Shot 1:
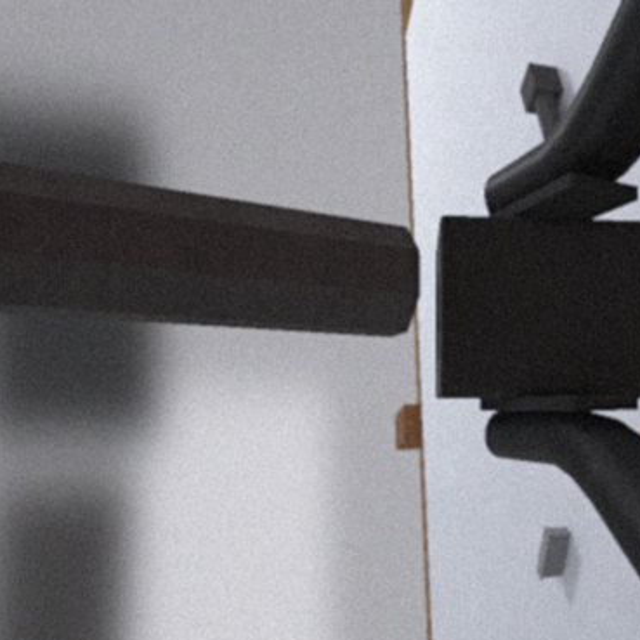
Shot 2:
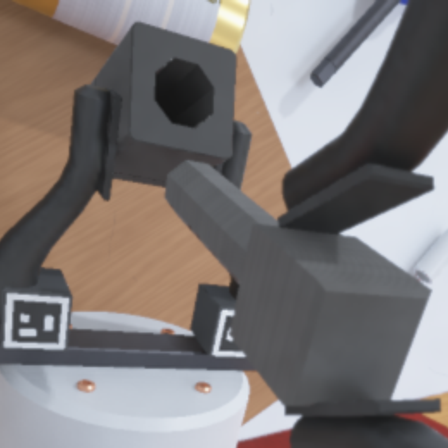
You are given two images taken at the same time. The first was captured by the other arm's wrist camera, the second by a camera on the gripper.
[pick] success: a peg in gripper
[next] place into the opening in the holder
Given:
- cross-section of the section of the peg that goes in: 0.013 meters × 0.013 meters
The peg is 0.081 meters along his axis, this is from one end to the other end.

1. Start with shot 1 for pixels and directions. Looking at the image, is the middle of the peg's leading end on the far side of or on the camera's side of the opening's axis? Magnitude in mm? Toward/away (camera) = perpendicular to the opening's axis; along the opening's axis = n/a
camera's side, 23 mm

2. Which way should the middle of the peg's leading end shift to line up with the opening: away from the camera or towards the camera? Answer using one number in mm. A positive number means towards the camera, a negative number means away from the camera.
-23

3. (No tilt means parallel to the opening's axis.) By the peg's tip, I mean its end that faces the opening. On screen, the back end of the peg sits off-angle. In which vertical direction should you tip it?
Down

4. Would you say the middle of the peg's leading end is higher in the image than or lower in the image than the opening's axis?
higher

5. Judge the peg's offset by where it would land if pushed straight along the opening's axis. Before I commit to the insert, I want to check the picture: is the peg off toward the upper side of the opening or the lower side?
It's off toward the upper side in the picture.

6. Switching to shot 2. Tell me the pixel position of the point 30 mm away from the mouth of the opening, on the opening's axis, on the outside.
(236, 50)

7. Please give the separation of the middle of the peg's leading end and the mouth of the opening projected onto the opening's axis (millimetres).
6 mm

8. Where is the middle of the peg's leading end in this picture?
(192, 190)

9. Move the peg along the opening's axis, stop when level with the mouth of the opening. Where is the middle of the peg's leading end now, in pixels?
(184, 193)

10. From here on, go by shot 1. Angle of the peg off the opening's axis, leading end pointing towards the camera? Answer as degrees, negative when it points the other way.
-24

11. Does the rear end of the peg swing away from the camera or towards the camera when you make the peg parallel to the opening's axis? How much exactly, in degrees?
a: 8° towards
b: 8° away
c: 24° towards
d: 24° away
d

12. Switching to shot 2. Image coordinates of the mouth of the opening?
(184, 93)

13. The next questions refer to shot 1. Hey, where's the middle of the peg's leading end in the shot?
(398, 283)

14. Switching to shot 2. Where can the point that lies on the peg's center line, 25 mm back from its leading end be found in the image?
(228, 224)

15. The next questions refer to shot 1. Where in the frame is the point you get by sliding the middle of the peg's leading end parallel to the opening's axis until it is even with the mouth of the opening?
(443, 284)

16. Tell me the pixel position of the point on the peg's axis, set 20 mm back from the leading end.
(229, 265)

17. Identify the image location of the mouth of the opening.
(437, 317)

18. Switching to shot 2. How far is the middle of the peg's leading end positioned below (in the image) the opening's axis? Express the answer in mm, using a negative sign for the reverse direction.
+23

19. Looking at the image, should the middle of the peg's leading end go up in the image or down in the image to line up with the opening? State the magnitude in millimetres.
up, 23 mm
